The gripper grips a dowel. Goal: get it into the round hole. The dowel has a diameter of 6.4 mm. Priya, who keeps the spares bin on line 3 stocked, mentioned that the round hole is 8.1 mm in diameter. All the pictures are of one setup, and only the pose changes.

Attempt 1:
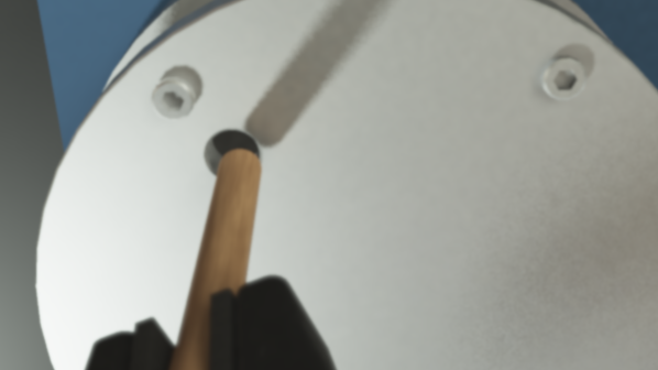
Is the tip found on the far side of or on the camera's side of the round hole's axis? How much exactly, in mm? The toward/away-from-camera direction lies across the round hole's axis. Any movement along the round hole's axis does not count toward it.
0 mm

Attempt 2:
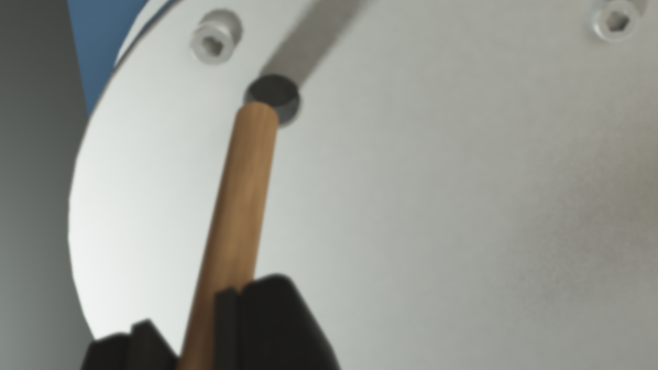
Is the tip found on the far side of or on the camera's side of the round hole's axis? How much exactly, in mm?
1 mm to the far side

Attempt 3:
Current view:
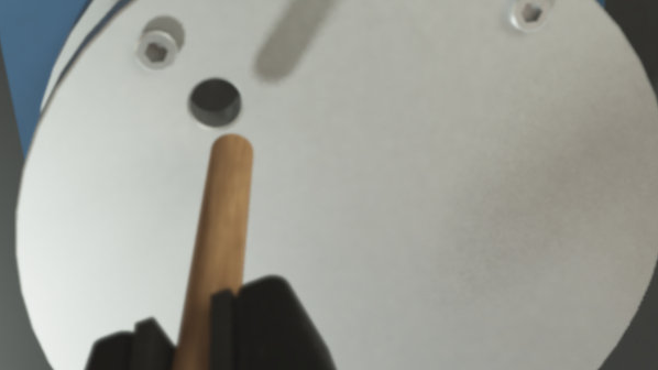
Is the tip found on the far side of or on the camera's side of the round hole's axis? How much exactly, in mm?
4 mm to the far side

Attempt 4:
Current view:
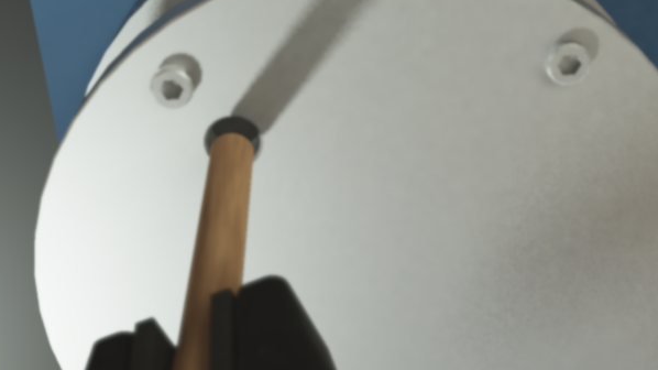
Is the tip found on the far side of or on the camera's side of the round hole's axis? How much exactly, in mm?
0 mm

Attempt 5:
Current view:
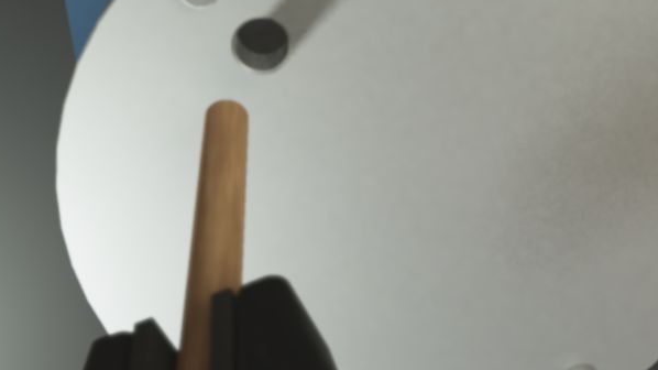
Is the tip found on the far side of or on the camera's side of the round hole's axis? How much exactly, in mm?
9 mm to the far side

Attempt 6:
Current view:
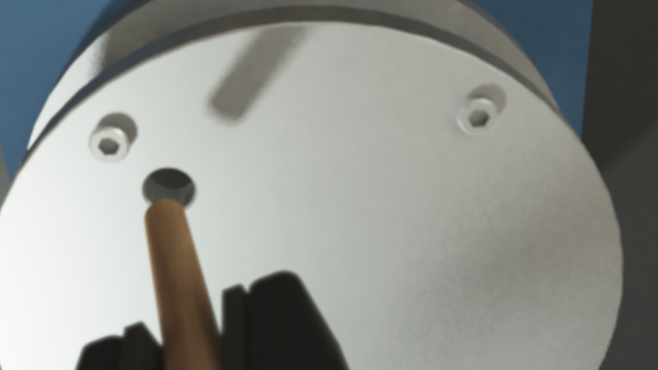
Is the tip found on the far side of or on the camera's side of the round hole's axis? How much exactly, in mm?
2 mm to the camera's side

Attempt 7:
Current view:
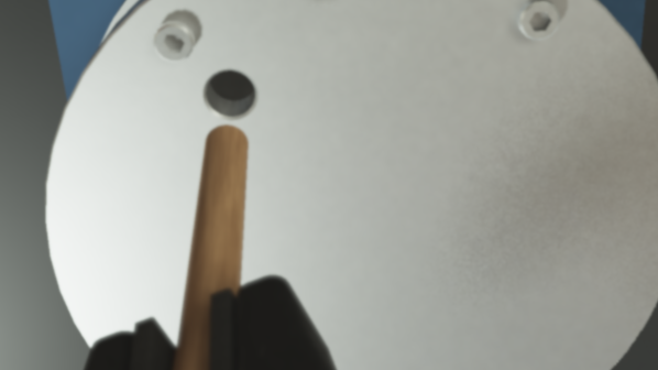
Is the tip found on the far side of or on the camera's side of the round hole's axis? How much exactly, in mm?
0 mm

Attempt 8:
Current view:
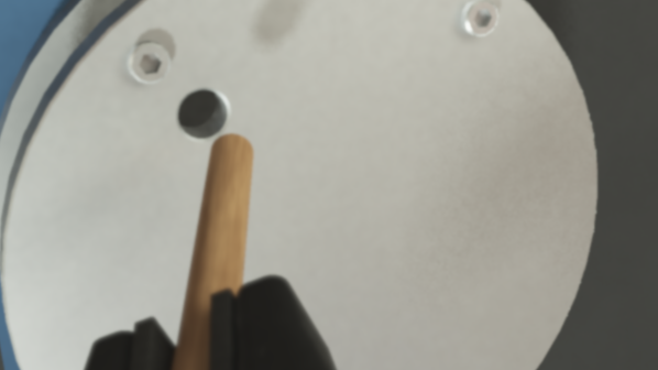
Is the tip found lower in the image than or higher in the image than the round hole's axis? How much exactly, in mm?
2 mm lower
